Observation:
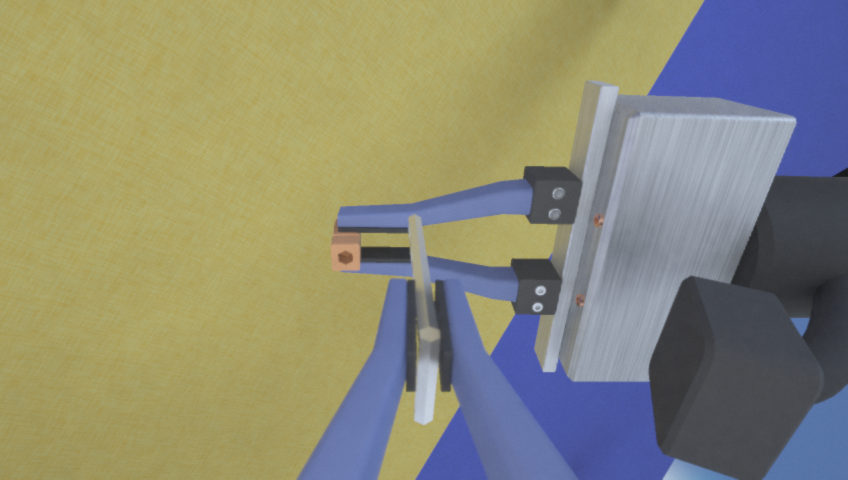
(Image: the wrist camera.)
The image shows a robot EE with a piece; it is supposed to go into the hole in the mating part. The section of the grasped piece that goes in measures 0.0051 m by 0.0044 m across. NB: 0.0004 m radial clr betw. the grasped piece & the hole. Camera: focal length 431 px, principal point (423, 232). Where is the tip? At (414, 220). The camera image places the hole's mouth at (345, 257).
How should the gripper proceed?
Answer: Swing the piece's rear end 2 deg right, pivoting on its tip. Move the piece 25.2 mm left and 13.9 mm to the far side. Then slide it straight in.
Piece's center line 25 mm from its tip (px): (418, 254)
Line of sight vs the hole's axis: 29 deg
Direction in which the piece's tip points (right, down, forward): [-0.07, -0.44, 0.89]
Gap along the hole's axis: 0.2 mm
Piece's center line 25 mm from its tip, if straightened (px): (422, 254)
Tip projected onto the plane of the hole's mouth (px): (414, 220)
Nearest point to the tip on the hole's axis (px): (345, 258)
